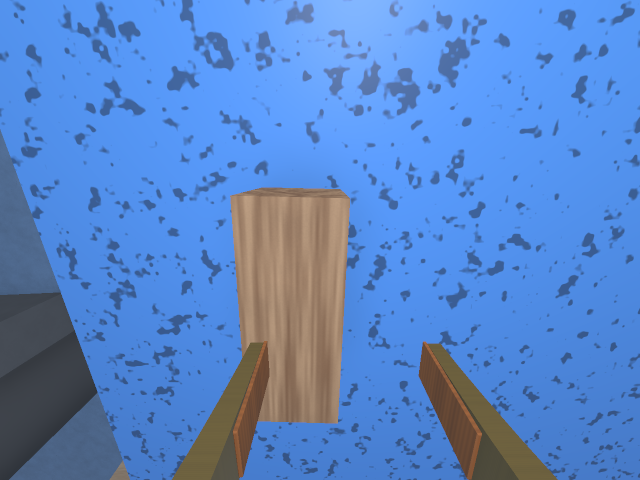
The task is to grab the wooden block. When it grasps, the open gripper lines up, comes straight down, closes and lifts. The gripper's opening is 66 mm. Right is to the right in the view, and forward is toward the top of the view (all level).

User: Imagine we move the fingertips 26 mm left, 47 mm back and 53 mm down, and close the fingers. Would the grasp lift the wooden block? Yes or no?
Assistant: Yes
